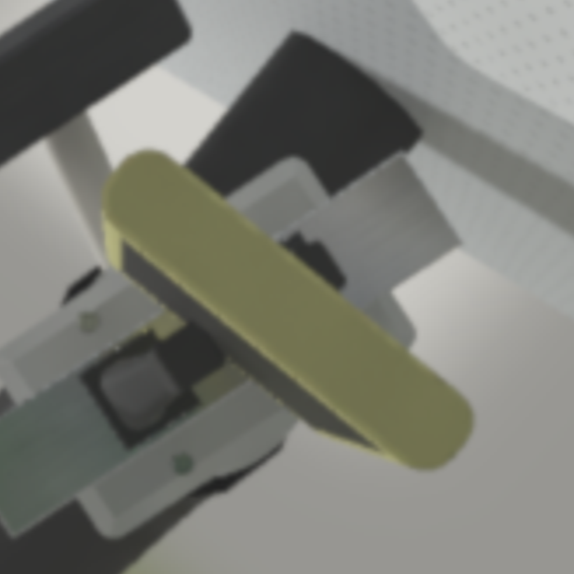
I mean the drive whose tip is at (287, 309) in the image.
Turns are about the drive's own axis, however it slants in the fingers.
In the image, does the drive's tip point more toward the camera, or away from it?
toward

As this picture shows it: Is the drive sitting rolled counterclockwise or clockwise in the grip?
counterclockwise

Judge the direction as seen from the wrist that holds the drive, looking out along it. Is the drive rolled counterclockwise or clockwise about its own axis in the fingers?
clockwise

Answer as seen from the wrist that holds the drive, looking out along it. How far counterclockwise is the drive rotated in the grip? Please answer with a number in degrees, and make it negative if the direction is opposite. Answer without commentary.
-17.2

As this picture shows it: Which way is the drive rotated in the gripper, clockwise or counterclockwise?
counterclockwise
